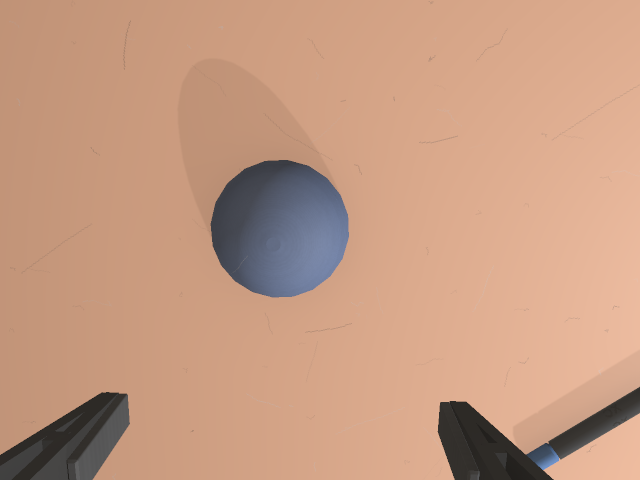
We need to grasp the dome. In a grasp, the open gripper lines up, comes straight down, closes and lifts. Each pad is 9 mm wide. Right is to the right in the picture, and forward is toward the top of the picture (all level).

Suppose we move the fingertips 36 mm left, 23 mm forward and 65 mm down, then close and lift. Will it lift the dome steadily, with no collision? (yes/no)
no
